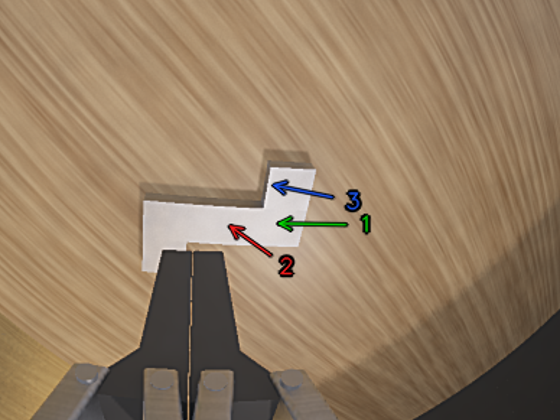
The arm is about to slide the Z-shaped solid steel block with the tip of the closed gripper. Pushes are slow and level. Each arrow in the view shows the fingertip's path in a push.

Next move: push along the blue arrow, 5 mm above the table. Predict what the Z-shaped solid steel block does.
It slides, and turns counterclockwise by about 15° (seen from above).
